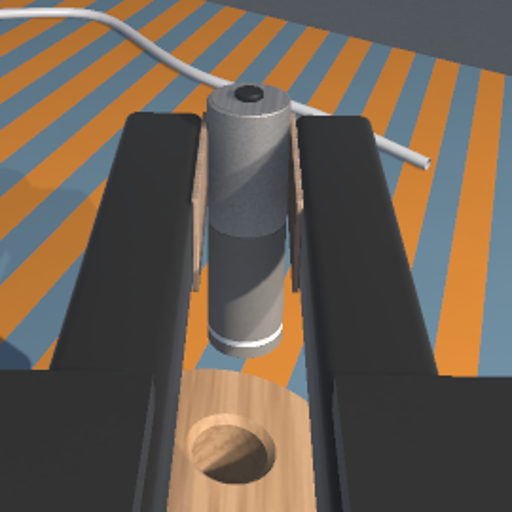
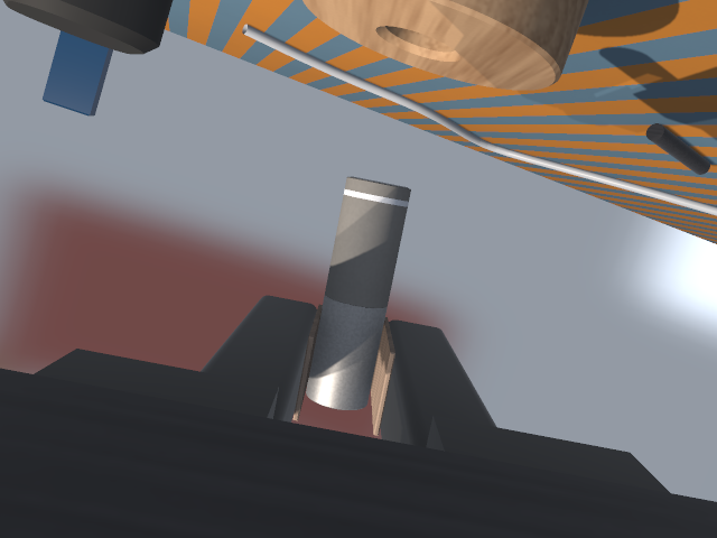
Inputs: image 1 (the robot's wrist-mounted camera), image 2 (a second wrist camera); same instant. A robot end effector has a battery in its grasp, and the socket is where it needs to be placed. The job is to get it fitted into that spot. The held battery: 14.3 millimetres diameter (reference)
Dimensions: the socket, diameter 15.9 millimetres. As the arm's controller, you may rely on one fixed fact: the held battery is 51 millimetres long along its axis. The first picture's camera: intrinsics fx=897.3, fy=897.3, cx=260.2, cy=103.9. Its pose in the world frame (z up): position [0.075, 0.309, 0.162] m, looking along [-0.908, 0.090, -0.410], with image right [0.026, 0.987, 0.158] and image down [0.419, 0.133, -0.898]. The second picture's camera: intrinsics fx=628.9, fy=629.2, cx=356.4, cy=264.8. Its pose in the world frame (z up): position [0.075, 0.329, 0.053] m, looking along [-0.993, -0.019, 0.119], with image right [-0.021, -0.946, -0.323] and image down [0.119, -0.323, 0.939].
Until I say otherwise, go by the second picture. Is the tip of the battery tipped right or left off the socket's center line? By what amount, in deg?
8° left

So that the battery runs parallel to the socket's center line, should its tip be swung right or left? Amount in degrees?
8° right
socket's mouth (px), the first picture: [230, 447]
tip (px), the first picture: [244, 335]
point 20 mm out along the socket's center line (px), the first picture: [245, 372]
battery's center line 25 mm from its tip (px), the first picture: [246, 223]
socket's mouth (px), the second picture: [418, 44]
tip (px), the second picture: [379, 181]
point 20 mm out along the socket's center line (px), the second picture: [387, 134]
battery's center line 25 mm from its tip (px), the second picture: [357, 292]
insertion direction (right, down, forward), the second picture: [0.32, -0.94, -0.12]
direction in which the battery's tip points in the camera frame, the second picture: [0.19, -0.97, -0.13]
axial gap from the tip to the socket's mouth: 0.0302 m
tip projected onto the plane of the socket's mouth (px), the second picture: [425, 46]
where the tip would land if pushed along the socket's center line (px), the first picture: [222, 451]

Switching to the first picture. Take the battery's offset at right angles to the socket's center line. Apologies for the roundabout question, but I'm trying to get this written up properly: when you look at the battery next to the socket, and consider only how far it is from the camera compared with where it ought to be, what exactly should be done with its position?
Move it farther from the camera

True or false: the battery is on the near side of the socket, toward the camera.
True

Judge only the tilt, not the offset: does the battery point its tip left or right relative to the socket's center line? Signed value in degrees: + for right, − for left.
8

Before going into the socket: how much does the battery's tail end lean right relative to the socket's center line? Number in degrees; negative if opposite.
-8
